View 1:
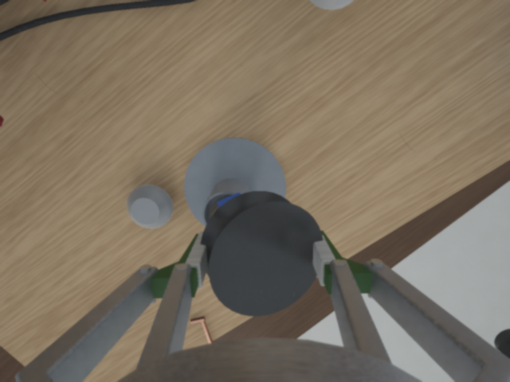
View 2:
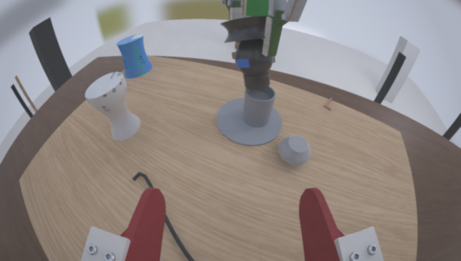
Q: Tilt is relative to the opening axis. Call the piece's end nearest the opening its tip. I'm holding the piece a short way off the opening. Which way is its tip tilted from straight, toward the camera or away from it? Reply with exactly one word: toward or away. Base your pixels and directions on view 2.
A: toward

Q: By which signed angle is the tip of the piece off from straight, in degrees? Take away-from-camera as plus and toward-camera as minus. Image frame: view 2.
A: -15°

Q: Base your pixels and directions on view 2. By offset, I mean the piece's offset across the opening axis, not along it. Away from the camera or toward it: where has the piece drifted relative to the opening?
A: Toward it

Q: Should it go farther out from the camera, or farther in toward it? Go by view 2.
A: Farther out from the camera, 1.2 mm.

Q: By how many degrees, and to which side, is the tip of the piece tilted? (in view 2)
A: 14° to the right

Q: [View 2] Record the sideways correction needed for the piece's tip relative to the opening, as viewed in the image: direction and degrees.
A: Left, 14°

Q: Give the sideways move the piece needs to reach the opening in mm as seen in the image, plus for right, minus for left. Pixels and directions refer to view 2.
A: +4.4 mm

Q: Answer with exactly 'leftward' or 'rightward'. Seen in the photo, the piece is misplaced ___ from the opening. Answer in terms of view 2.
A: leftward
